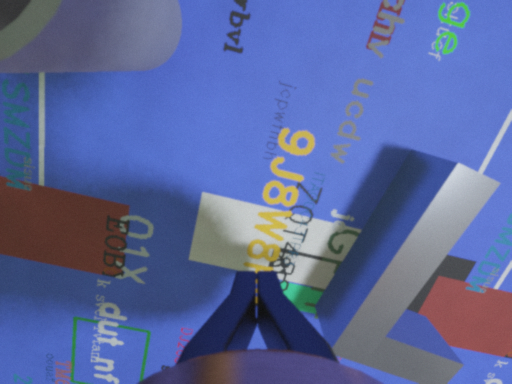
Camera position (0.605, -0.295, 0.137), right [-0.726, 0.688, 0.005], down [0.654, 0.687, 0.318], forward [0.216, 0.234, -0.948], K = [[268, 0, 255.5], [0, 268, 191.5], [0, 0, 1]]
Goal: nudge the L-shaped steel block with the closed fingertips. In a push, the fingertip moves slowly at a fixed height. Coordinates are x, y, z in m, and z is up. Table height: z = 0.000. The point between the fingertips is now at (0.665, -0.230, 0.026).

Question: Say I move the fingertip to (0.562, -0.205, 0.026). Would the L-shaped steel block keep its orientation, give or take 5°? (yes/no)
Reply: no

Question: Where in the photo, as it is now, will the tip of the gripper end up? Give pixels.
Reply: (468, 187)

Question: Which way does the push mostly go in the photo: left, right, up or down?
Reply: right

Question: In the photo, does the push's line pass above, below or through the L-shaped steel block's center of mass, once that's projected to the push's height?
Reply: Above it
